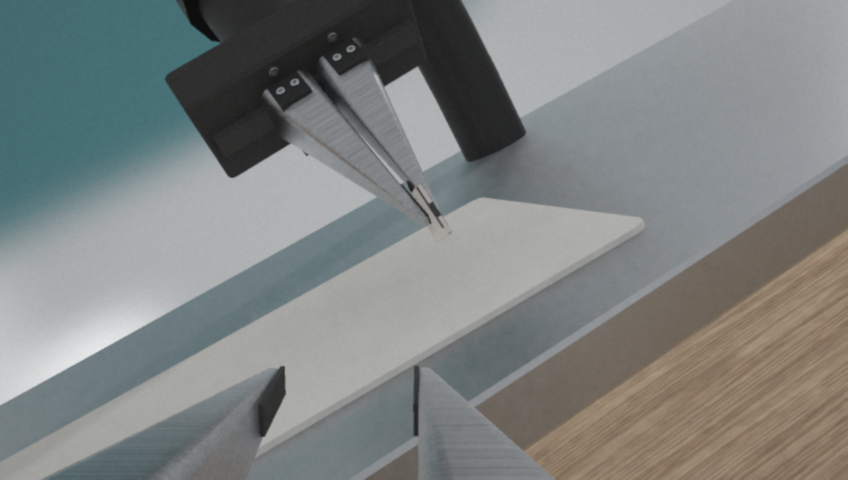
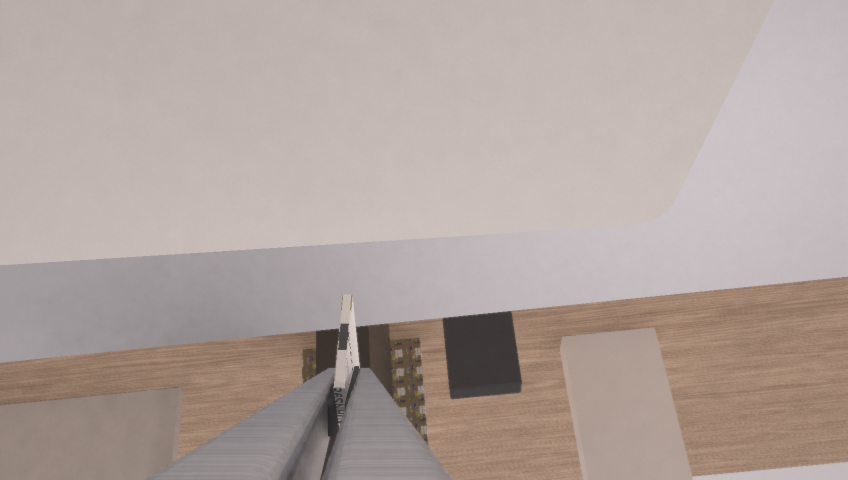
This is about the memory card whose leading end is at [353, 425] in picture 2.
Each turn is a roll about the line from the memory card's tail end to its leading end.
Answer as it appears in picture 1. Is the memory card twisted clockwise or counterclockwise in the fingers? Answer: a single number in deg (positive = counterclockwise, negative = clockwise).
0
